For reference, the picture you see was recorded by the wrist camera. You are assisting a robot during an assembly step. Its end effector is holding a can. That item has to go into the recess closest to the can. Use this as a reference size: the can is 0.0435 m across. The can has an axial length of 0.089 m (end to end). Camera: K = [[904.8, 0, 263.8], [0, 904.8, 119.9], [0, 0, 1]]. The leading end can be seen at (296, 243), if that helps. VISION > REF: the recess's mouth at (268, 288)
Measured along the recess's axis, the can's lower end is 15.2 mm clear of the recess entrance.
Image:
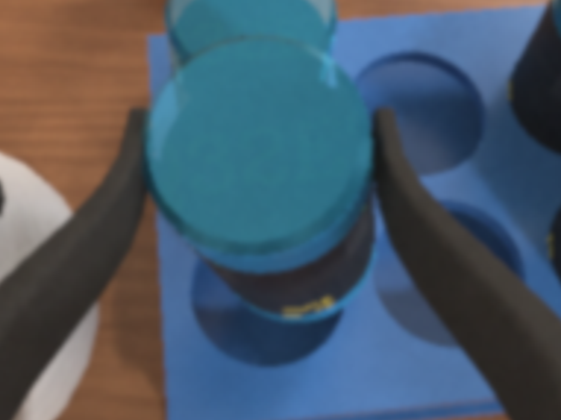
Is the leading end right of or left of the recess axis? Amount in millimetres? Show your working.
Leading end at (296, 243), recess at (268, 288)
Gap along the axis ≈ 15.2 mm
Pushed straight in, it lands at (294, 261)
Its miss has a component of 23.3 px right
Scale that way ≈ 3.48 px/mm
Offset = 23.3 / 3.48 = 6.7 mm
Answer: Right, 6.7 mm

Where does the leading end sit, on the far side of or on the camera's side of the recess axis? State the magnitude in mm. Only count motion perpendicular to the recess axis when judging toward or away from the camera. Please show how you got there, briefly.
Leading end at (296, 243), recess at (268, 288)
Gap along the axis ≈ 15.2 mm
Pushed straight in, it lands at (294, 261)
Its miss has a component of 30.0 px away from the camera
Scale that way ≈ 3.36 px/mm
Offset = 30.0 / 3.36 = 8.9 mm
Answer: Far side, 8.9 mm

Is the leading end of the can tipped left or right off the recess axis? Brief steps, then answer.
Leading end at (296, 243)
50 mm back along its center line: (276, 193)
If it were straight, that would be at (307, 167)
The difference has a component of 28.7 px left
At about 4.46 px/mm, that's 28.7 / 4.46 = 6.4 mm
Its rear end leans asin(6.4 / 50) = 7° that way, so its leading end points right
Answer: Right

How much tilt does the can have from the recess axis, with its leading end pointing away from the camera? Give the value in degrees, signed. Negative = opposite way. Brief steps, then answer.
Leading end at (296, 243)
50 mm back along its center line: (276, 193)
If it were straight, that would be at (307, 167)
The difference has a component of 27.8 px towards the camera
At about 4.08 px/mm, that's 27.8 / 4.08 = 6.8 mm
Its rear end leans asin(6.8 / 50) = 8° that way, so its leading end points away from the camera
Answer: 8

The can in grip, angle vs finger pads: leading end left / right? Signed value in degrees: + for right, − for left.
7

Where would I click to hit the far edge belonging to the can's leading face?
(302, 174)

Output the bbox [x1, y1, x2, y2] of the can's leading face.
[226, 174, 369, 315]
